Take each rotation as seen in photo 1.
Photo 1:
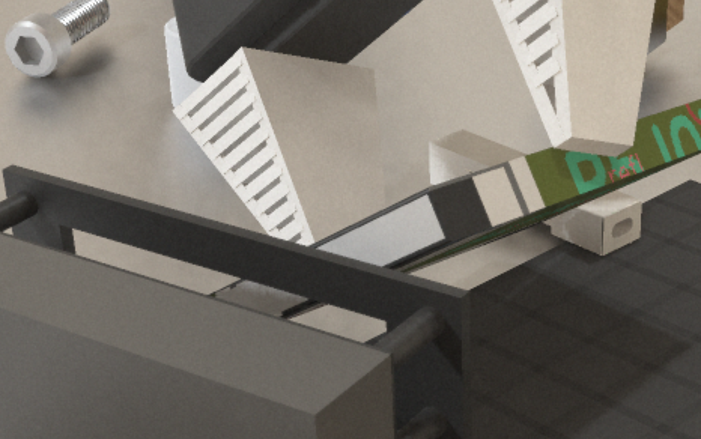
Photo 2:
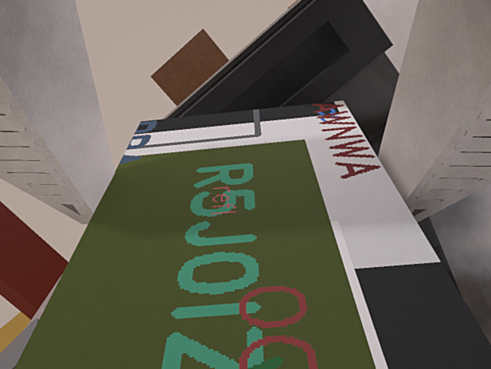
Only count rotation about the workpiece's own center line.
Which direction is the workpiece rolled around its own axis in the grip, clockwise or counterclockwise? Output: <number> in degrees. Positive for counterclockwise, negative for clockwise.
-7
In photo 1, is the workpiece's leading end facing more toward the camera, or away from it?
toward
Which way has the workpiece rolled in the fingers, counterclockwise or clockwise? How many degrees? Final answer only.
7° clockwise
